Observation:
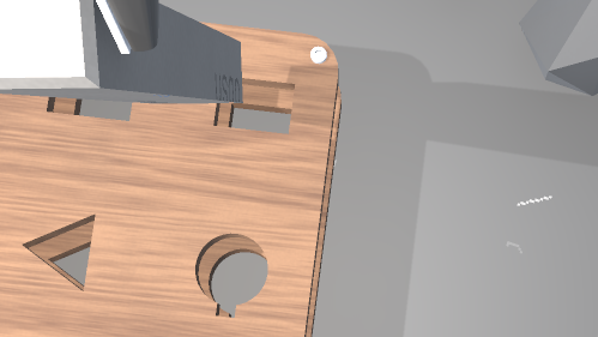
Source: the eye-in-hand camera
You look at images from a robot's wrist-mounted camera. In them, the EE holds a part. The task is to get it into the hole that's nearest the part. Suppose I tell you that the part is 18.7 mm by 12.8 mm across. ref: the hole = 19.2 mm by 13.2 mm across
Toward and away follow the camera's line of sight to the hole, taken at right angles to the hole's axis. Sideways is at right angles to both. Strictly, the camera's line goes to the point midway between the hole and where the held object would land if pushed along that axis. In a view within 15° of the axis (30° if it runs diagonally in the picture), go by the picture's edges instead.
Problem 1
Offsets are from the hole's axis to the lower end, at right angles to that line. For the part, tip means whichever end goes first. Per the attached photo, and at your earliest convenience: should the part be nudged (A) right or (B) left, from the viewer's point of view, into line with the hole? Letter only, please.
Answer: A

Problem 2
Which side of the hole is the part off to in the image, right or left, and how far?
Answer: Left, 9 mm

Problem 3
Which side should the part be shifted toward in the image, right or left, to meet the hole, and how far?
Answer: Right, 9 mm

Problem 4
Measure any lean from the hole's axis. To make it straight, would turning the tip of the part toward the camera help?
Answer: Yes

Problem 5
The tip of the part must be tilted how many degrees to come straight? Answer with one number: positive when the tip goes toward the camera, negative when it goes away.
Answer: +18°

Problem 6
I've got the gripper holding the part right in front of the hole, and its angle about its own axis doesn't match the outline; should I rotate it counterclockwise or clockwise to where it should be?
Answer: Rotate it 7° clockwise.

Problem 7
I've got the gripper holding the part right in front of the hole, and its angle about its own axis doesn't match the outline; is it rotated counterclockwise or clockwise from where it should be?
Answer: It's rotated 7° counterclockwise from where it should be.

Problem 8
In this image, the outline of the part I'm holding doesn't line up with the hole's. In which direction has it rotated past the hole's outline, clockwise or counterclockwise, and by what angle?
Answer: Counterclockwise, 7°.

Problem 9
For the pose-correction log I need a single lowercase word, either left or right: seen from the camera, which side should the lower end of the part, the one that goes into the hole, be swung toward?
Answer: left

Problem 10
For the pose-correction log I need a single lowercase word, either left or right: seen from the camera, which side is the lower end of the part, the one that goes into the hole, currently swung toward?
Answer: right

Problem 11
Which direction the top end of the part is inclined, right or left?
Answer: It is inclined to the left.

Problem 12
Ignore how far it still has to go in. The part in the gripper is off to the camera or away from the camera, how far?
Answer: To the camera, 2 mm.

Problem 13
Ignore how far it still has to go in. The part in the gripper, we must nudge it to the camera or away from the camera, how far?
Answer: Away from the camera, 2 mm.
